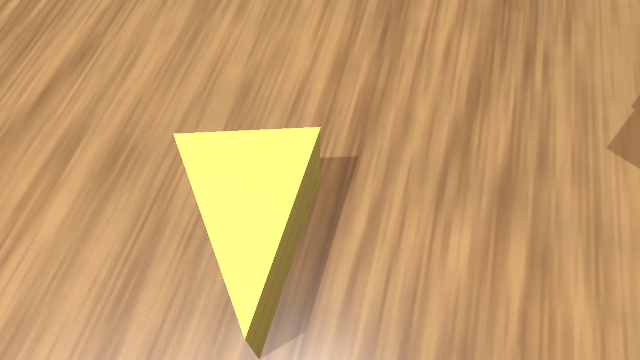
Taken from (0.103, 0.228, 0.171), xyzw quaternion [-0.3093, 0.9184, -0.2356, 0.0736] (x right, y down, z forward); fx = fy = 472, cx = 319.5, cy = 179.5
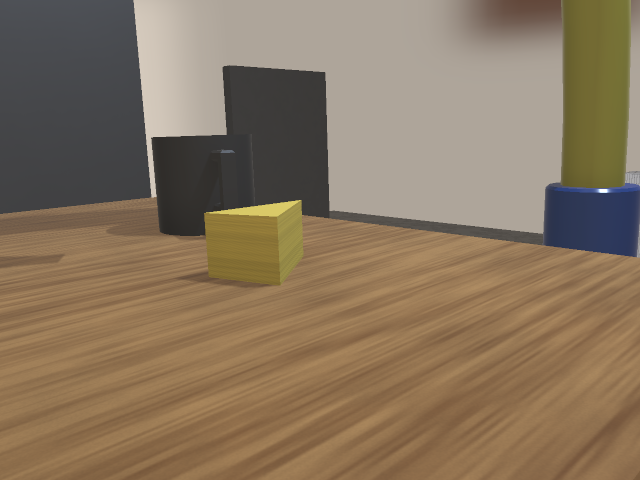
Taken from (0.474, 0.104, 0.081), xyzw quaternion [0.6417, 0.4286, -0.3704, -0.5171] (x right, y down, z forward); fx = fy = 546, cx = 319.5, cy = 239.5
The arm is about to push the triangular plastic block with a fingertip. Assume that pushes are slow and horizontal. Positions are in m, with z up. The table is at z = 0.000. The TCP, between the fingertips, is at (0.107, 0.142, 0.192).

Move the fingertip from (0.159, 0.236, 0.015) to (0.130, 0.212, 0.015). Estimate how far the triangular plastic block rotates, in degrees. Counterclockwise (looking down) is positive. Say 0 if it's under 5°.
35
